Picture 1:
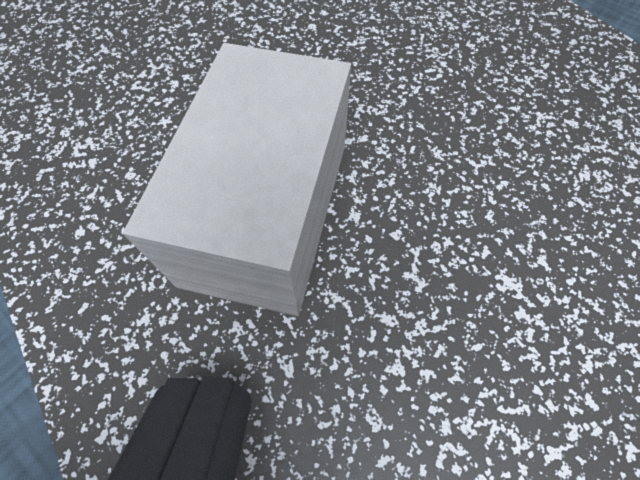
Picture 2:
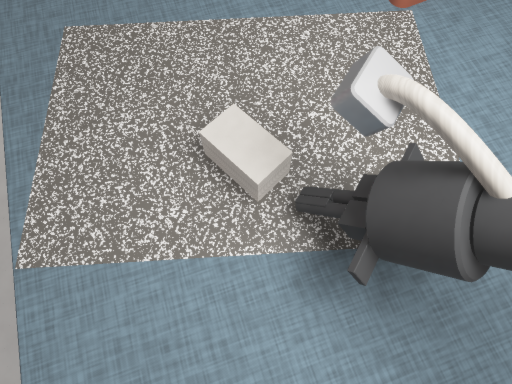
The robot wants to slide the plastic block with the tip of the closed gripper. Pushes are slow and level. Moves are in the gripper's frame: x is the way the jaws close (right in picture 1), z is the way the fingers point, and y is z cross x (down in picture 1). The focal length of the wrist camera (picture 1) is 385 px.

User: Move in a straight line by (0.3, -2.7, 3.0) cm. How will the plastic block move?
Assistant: It slides along with almost no turn.
